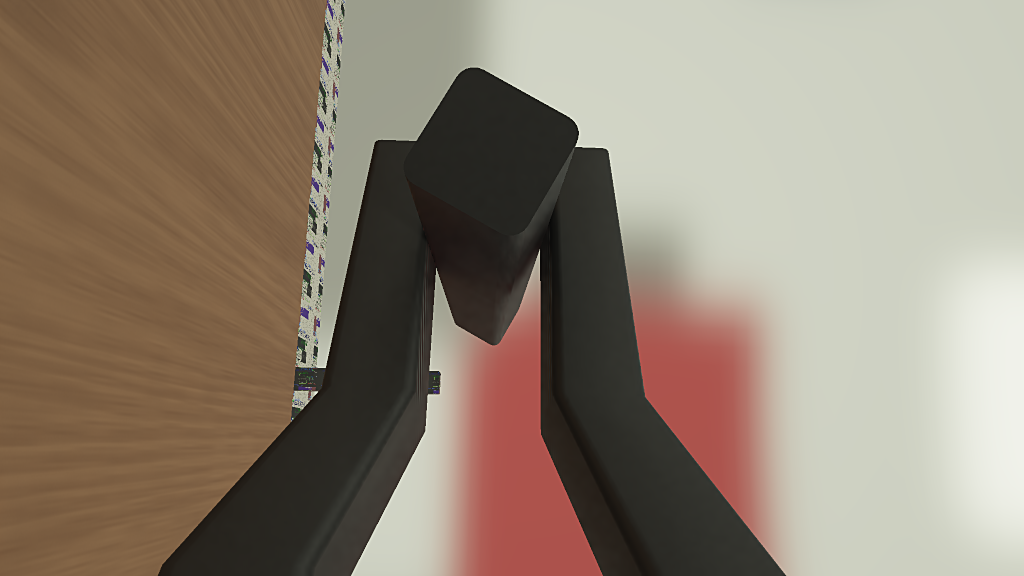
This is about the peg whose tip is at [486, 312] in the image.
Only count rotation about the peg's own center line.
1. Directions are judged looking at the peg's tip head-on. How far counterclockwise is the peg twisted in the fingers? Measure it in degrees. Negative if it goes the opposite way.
28

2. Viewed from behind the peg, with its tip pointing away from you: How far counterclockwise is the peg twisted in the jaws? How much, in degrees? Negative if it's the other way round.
-28

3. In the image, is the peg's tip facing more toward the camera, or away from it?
away

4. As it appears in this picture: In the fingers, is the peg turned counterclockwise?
no
